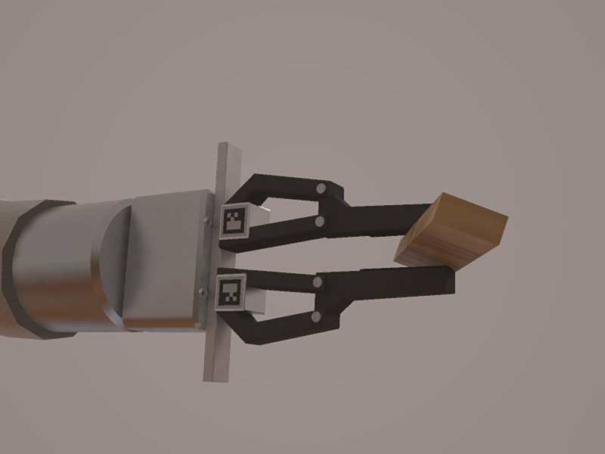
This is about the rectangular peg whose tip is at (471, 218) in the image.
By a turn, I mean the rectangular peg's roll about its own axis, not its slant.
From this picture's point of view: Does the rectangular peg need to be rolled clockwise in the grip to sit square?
No
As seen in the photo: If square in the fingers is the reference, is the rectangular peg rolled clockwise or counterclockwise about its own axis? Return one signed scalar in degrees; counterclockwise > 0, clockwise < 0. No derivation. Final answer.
-18
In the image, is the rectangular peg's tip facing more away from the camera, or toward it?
Toward
